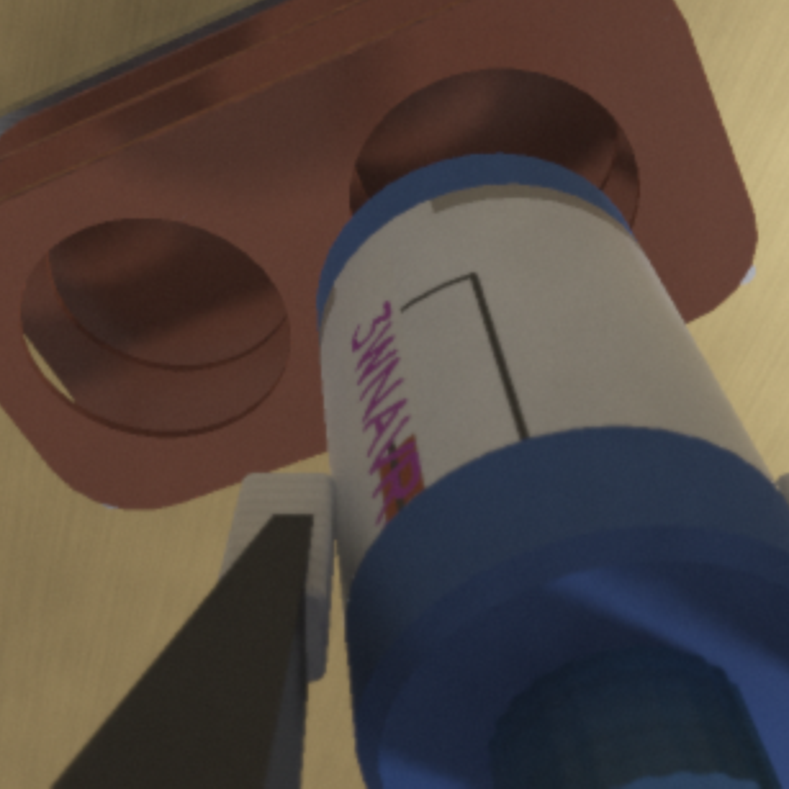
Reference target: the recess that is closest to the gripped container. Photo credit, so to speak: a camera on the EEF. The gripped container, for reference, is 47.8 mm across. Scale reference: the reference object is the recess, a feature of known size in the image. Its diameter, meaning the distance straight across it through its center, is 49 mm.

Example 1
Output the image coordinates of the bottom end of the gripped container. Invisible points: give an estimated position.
(477, 292)
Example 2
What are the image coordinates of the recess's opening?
(493, 201)
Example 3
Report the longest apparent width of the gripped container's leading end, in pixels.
296 px
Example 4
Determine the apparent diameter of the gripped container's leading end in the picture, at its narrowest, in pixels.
244 px
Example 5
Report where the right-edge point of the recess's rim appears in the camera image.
(639, 180)
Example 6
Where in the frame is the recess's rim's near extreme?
(475, 70)
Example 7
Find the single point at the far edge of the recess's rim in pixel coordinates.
(510, 318)
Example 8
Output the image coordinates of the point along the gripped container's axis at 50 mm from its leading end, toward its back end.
(556, 544)
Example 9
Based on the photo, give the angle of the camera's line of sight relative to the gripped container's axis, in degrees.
35.0 degrees
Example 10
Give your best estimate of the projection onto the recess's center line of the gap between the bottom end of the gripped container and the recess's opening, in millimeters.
27.3 mm
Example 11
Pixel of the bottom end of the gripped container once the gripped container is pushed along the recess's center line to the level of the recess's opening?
(465, 198)
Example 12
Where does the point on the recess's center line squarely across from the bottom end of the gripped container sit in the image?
(509, 295)
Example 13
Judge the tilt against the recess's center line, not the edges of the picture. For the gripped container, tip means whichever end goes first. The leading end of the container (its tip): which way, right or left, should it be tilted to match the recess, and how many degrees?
Right, 5.8°
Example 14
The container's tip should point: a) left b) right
b
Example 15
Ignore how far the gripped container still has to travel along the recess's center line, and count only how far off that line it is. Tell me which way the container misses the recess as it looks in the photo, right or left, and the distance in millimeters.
Left, 4.6 millimeters
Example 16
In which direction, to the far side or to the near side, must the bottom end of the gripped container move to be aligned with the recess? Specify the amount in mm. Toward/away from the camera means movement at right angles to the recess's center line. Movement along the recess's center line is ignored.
Far side, 1.4 mm
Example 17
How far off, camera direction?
1.4 mm too close to the camera.
